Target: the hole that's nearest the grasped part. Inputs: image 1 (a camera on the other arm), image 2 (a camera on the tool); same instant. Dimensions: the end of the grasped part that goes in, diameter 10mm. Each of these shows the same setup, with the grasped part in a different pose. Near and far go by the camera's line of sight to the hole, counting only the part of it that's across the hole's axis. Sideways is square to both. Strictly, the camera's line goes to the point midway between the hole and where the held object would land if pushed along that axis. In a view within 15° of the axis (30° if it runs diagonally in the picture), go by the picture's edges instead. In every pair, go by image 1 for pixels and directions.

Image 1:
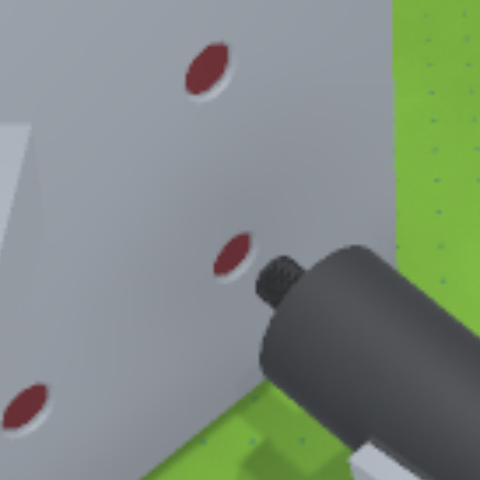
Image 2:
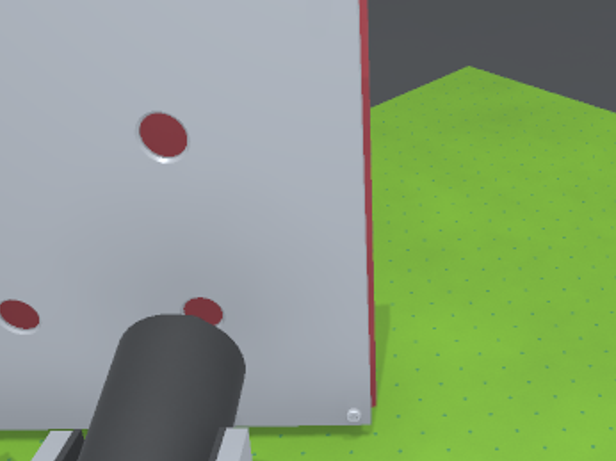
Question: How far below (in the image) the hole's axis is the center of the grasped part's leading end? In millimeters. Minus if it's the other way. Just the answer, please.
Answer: -1.8
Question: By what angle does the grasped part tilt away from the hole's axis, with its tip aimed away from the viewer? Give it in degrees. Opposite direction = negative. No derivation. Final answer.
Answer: 0
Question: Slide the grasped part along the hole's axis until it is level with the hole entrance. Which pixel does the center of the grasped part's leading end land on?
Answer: [234, 243]

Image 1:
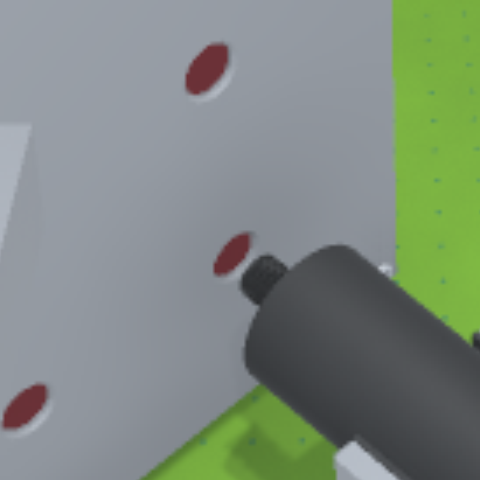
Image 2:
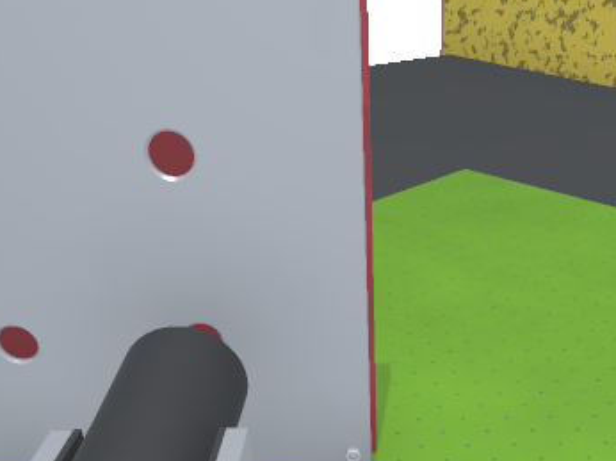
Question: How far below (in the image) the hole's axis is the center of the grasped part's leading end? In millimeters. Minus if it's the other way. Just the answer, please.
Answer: -0.2
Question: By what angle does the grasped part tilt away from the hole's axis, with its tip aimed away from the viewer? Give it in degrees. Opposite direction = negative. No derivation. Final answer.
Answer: 0
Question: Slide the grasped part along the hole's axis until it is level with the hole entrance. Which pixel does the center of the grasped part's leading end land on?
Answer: [236, 256]

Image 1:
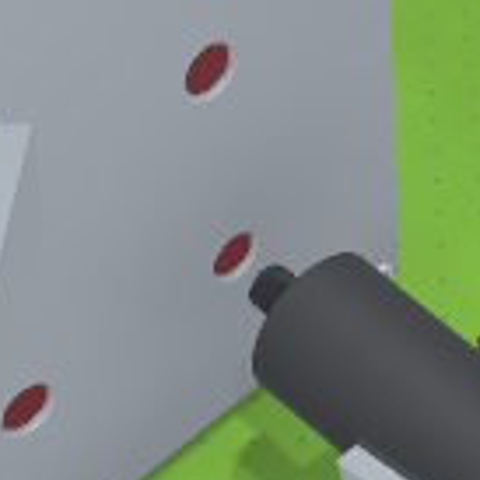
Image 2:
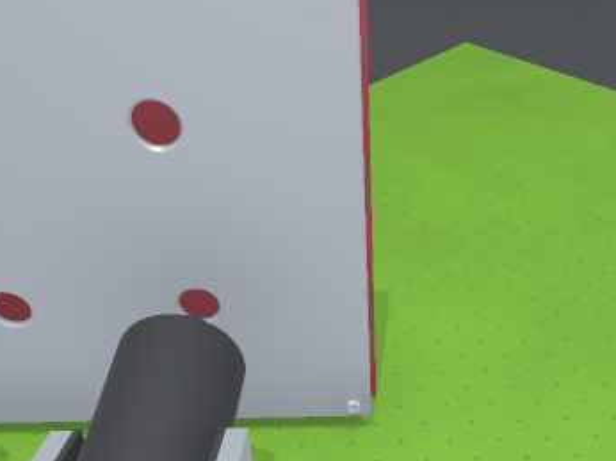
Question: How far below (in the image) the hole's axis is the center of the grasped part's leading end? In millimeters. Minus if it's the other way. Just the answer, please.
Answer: 0.2
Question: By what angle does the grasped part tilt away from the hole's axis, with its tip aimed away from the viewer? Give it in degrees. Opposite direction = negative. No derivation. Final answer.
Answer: 2
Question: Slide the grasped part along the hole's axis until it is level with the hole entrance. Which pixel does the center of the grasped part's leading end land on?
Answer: [235, 257]

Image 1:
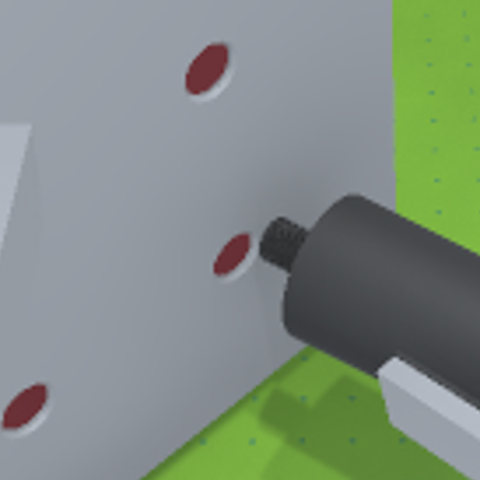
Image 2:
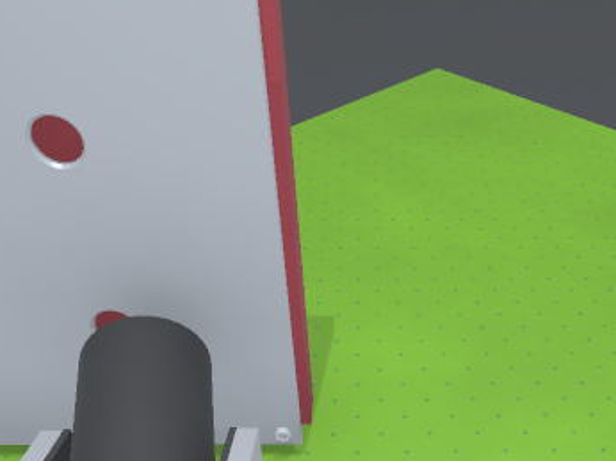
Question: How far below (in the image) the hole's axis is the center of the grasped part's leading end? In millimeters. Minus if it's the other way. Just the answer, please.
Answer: -7.7
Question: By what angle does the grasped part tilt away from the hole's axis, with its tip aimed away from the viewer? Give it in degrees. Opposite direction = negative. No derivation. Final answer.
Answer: -5
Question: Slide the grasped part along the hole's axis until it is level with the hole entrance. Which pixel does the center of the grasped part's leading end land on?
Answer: [268, 235]
